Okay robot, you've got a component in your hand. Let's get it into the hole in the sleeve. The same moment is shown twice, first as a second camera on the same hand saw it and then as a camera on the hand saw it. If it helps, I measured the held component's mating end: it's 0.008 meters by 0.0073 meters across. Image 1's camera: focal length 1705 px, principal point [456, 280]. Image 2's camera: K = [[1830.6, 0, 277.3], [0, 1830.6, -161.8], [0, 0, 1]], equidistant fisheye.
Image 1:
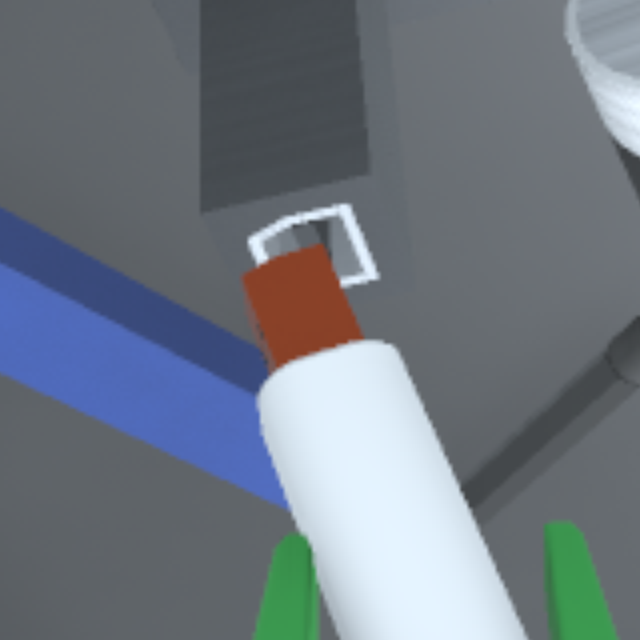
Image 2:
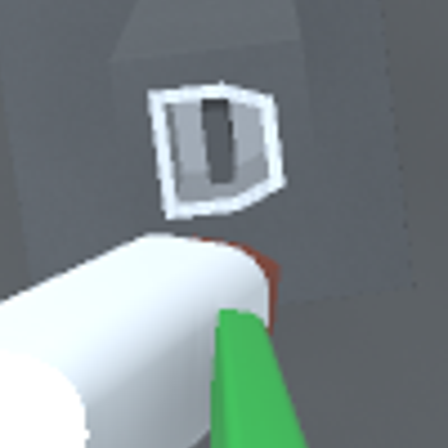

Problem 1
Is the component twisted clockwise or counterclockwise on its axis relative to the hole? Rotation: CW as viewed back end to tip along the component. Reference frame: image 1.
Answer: Clockwise

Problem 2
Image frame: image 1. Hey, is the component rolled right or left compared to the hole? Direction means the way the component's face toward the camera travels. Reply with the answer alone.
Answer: Right

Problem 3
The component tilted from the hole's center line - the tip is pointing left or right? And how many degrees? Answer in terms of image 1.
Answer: 16° left

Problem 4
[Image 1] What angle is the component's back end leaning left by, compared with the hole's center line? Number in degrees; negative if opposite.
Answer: -16

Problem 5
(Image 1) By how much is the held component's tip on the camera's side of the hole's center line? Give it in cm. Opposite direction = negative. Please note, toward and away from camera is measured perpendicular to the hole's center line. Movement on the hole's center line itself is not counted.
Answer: 0.89

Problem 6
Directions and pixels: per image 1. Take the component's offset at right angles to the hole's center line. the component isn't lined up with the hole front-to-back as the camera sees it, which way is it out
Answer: forward, toward the camera

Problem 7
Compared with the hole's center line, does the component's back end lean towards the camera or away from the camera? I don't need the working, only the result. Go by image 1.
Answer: Away

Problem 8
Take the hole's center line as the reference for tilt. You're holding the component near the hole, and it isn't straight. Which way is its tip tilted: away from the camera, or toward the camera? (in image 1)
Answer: toward

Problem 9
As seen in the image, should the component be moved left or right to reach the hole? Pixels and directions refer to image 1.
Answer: Right

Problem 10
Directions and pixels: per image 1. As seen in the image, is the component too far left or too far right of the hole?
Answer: Too far left

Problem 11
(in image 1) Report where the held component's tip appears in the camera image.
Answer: [283, 282]

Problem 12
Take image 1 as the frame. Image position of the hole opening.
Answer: [311, 253]

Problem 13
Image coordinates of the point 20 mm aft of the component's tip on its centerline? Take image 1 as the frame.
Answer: [361, 469]

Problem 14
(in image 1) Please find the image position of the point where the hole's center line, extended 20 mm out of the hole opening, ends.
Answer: [320, 424]

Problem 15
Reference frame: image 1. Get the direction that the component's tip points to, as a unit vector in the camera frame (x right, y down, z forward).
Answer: [-0.36, -0.74, 0.56]

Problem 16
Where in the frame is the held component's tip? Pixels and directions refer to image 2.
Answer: [233, 291]

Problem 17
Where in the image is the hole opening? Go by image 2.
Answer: [217, 148]

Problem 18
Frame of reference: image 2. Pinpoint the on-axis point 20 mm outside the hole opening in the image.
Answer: [214, 204]

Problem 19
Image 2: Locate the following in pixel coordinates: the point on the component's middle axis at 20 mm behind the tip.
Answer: [154, 343]

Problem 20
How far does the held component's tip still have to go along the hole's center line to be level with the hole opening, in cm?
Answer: 1.13 cm

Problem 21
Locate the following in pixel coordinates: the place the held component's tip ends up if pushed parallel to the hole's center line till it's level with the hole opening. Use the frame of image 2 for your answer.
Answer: [233, 254]

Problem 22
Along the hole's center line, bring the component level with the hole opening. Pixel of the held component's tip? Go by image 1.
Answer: [280, 188]
